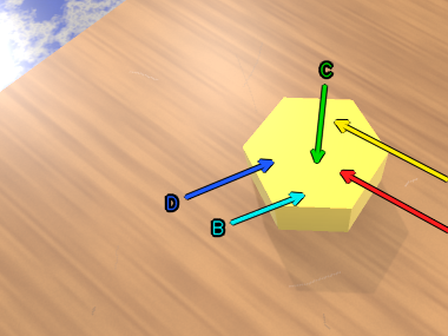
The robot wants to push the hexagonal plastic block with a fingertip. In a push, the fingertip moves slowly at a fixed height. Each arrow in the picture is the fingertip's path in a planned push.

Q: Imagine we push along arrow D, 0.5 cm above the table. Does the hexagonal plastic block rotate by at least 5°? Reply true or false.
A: true
